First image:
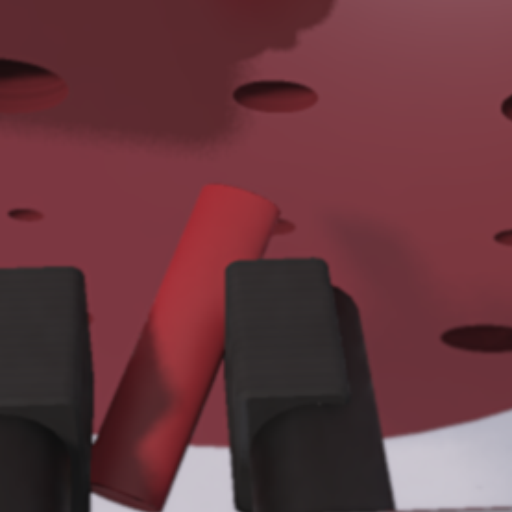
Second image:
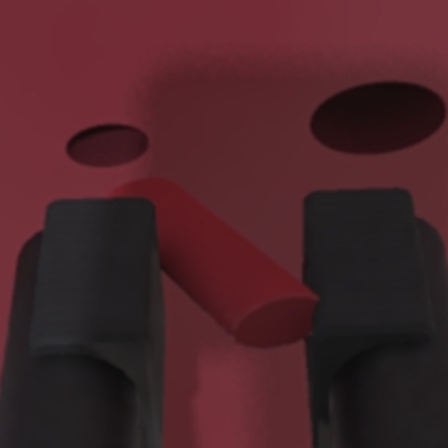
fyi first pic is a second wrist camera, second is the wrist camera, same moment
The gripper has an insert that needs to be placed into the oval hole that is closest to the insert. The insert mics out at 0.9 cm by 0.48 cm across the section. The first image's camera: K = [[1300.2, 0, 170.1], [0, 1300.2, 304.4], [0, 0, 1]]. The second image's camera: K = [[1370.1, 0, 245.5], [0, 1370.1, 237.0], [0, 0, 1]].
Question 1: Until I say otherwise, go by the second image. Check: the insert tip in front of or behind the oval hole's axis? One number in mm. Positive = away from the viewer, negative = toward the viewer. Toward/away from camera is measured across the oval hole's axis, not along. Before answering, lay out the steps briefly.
The second image: leading end at (141, 199), oval hole at (107, 145)
The first image: leading end at (242, 199), oval hole at (275, 96)
Let g be the gap along the axis, d the offset away from the second image's camera, and s the offset to the right in the second image
s ≈ 3.0 mm
In the second image it looks 6.0 mm out along the axis: 0.42 g + 0.91 d - 0.02 s = 6.0
In the first image it looks 11.0 mm out along the axis: 0.75 g - 0.67 d + 0.02 s = 11.0
Solving: g = 14.5 mm, d = -0.1 mm
Final answer: -0.1
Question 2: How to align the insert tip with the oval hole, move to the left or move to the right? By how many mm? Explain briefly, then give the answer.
Leading end at (141, 199), oval hole at (107, 145)
Gap along the axis ≈ 14.6 mm
Pushed straight in, it lands at (133, 142)
Its miss has a component of 25.8 px to the right
Scale that way ≈ 8.69 px/mm
Offset = 25.8 / 8.69 = 3.0 mm
Final answer: 3.0 mm left
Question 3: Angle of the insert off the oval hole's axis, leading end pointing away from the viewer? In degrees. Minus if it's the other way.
7
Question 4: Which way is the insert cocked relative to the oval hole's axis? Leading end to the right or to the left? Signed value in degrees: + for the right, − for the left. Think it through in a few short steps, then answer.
Leading end at (141, 199)
30 mm back along its center line: (255, 299)
If it were straight, that would be at (163, 355)
The difference has a component of 97.9 px to the right
At about 11.43 px/mm, that's 97.9 / 11.43 = 8.6 mm
Its tail end leans asin(8.6 / 30) = 17° that way, so its leading end points to the left
Final answer: -17
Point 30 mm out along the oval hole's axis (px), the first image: (263, 321)
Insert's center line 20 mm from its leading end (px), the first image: (175, 360)
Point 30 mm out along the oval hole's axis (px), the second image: (121, 276)
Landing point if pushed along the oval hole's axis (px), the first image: (249, 96)
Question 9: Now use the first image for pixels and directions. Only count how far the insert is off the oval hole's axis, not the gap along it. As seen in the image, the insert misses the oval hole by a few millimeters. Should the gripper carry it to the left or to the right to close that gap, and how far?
To the right, 3.0 mm
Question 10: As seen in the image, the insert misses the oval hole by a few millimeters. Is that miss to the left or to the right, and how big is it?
To the left, 3.0 mm
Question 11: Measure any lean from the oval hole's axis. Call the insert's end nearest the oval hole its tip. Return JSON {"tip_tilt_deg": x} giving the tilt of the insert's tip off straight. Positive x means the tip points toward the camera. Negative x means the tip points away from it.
{"tip_tilt_deg": 8}
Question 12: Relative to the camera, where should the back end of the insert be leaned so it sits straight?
Toward the camera
